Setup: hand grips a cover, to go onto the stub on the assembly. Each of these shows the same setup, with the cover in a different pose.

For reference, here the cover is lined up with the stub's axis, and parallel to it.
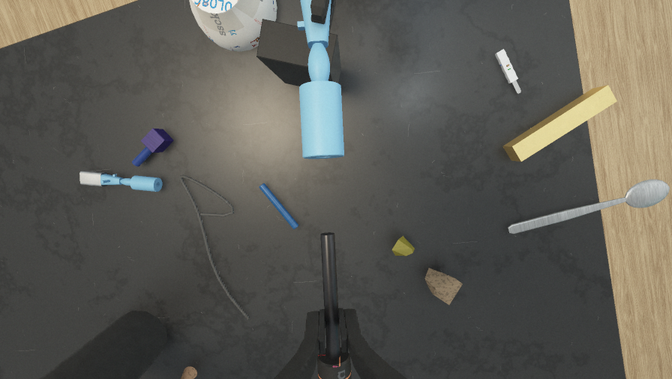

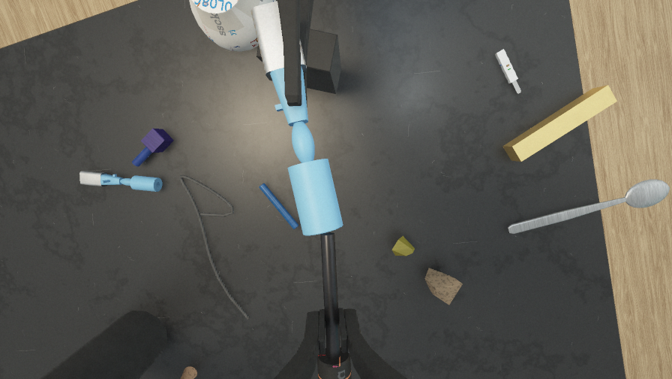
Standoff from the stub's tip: 1.4 mm

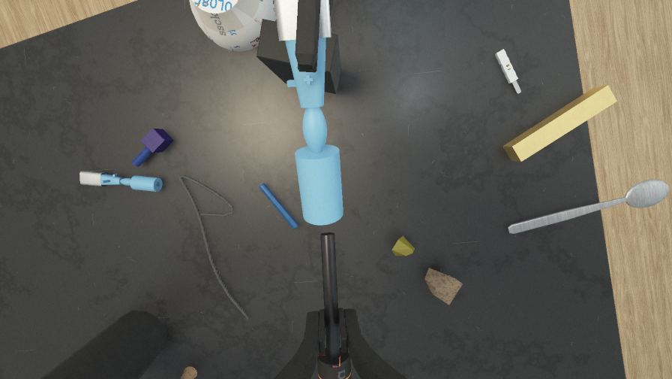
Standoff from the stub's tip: 6.7 mm

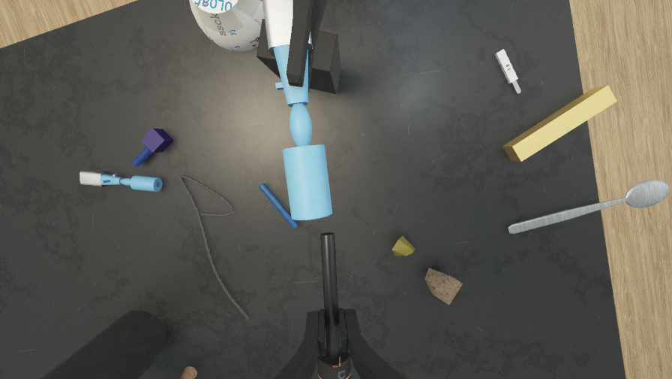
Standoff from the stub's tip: 6.8 mm

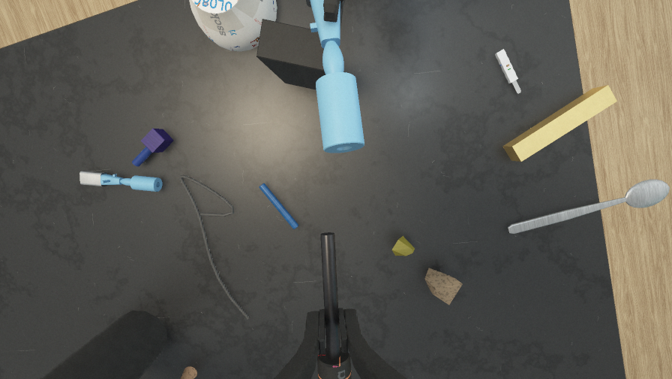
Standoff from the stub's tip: 30.5 mm

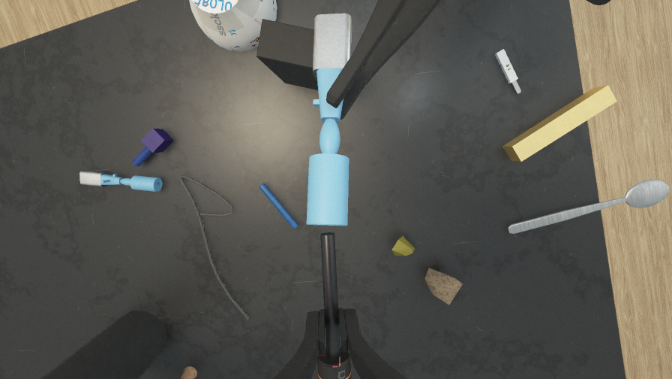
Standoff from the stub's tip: 3.1 mm

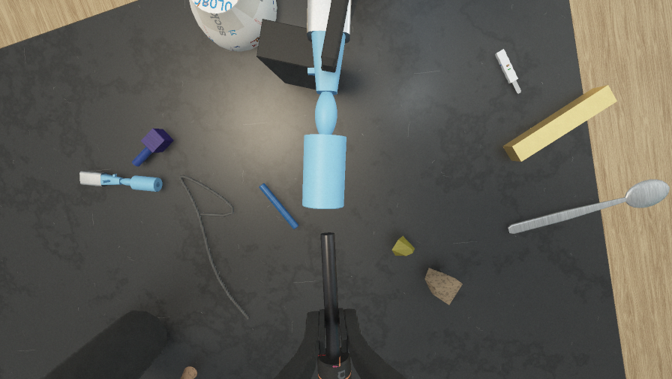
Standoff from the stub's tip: 10.2 mm

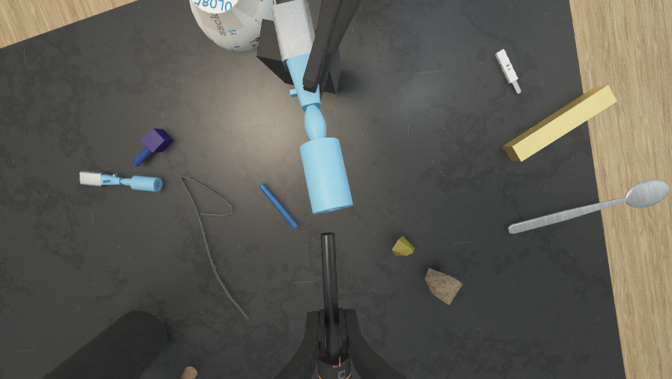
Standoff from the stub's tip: 8.6 mm
